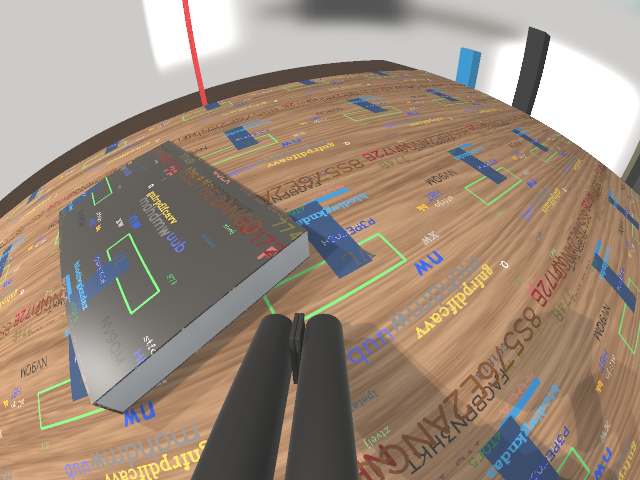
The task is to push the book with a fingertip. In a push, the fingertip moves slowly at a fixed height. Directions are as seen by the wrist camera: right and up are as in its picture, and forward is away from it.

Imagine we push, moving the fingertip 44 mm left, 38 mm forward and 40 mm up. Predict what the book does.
It slides, and turns counterclockwise by about 10° (seen from above).

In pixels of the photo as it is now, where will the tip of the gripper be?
(222, 232)

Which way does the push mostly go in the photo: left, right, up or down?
up

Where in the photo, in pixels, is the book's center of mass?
(139, 227)

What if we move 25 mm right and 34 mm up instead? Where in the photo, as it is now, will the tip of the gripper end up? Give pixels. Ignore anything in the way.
(368, 244)

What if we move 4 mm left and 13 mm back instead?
(284, 347)

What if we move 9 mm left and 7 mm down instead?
(276, 350)
